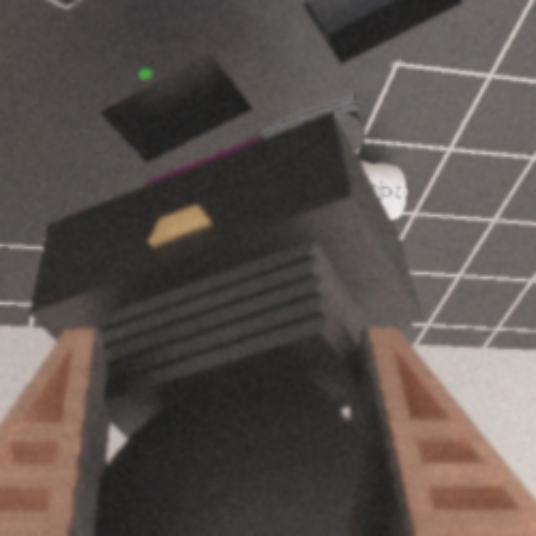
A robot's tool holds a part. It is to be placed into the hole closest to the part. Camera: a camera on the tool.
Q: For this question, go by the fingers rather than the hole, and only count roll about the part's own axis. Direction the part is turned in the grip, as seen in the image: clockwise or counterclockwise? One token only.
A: counterclockwise
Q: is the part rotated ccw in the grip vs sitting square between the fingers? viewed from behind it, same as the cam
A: yes
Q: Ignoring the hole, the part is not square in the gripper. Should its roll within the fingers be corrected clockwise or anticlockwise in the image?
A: Clockwise
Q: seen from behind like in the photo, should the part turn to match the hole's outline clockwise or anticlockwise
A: anticlockwise
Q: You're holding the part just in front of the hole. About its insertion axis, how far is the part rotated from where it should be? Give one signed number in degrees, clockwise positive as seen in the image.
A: +3°
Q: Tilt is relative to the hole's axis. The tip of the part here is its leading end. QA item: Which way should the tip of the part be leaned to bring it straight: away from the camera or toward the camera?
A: The tip should be leaned 4° toward the camera.
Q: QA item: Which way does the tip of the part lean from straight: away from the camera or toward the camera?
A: The tip leans 4° away from the camera.
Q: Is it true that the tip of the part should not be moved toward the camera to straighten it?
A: No
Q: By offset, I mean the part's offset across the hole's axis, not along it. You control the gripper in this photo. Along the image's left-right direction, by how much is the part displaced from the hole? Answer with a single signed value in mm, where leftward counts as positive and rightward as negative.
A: -5.6 mm
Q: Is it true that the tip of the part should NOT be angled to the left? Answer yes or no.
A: no
